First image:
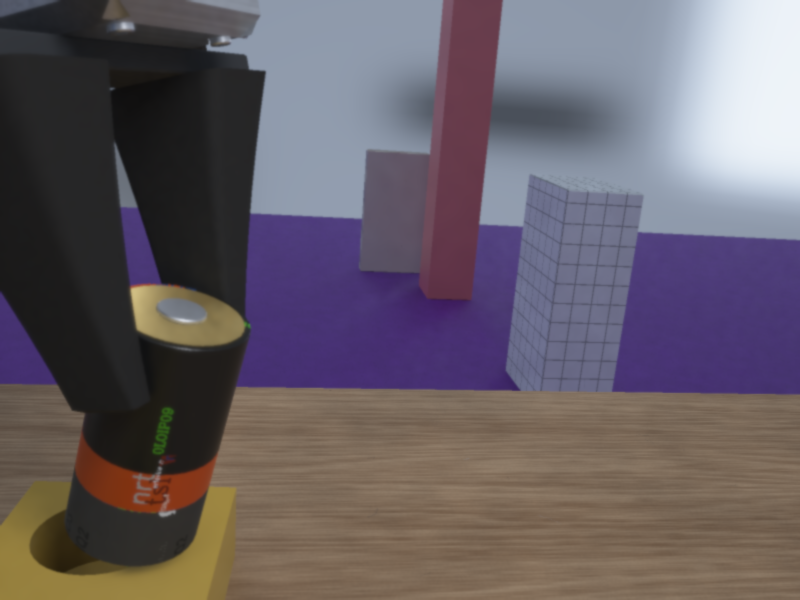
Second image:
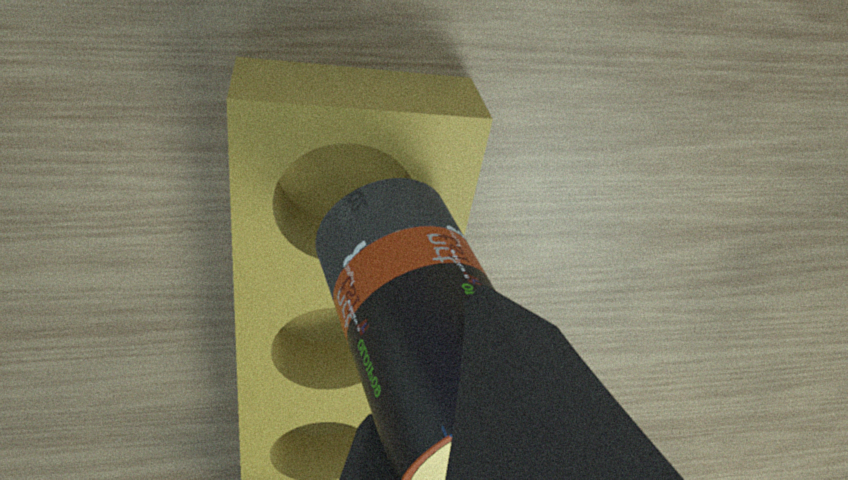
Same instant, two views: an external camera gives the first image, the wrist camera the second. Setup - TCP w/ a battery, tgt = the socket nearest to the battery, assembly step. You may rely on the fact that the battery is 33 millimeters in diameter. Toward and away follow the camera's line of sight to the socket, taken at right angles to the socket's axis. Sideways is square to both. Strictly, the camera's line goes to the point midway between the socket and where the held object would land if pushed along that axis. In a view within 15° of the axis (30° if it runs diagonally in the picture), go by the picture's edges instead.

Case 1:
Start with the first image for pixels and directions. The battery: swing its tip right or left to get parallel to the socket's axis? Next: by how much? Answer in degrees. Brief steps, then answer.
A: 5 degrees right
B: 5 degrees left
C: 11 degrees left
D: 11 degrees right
Tip at (132, 521)
50 mm back along its center line: (171, 354)
If it were straight, that would be at (128, 339)
The difference has a component of 41.1 px right
At about 4.39 px/mm, that's 41.1 / 4.39 = 9.4 mm
Its back end leans asin(9.4 / 50) = 11° that way, so its tip points left
=> D
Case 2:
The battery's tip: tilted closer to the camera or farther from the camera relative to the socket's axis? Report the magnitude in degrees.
Farther, 9 degrees
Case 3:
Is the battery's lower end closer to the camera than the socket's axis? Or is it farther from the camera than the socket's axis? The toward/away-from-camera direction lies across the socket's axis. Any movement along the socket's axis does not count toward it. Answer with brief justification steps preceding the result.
The first image: tip at (132, 521), socket at (102, 534)
The second image: tip at (382, 231), socket at (346, 207)
Let g be the gap along the axis, d the offset away from the first image's camera, and s the offset to the right in the first image
s ≈ 7.5 mm
In the first image it looks 2.1 mm out along the axis: 0.85 g + 0.53 d - 0.01 s = 2.1
In the second image it looks 6.6 mm out along the axis: 0.57 g - 0.82 d - 0.11 s = 6.6
Solving: g = 5.7 mm, d = -5.1 mm
=> Closer
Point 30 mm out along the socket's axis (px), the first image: (98, 430)
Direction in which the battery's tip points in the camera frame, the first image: [-0.30, 0.89, 0.34]
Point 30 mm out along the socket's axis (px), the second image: (353, 289)
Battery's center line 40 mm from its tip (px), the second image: (443, 365)
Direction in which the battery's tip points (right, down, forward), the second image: [-0.34, -0.68, 0.65]
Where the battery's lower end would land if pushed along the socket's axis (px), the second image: (379, 217)
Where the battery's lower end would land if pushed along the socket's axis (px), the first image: (133, 541)
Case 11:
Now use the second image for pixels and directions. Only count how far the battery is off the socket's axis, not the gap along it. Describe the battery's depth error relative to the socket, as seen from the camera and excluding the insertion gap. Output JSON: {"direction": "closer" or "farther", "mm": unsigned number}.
{"direction": "farther", "mm": 4.4}
